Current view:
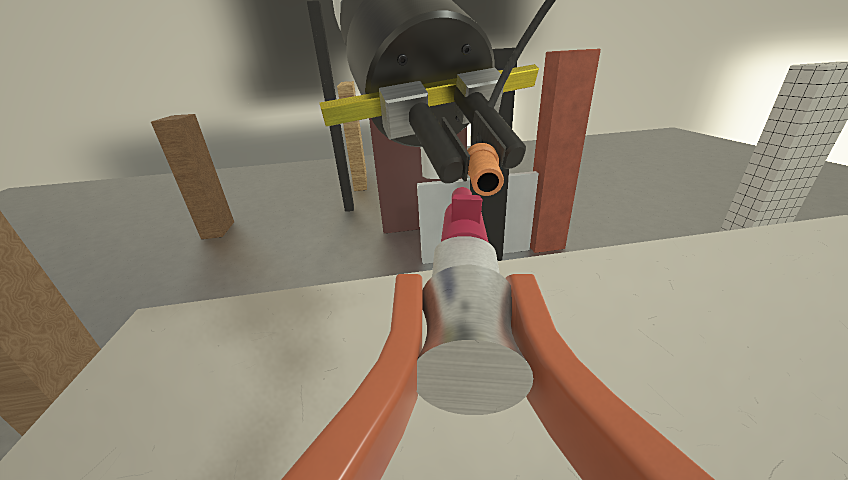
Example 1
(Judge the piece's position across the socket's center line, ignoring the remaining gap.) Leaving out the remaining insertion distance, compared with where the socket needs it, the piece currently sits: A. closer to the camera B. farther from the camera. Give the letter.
B

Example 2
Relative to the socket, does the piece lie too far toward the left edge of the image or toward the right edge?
It lies too far toward the left edge.

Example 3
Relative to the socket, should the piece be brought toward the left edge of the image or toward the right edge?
It should be brought toward the right edge.

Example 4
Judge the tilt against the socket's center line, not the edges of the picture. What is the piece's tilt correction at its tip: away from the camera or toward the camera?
The tip needs 4.7° toward the camera.

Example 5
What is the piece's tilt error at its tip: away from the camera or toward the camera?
The tip is off by 4.7° away from the camera.

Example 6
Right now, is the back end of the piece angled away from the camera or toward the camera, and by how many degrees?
Toward the camera, 4.7 degrees

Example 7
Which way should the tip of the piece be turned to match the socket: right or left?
Left
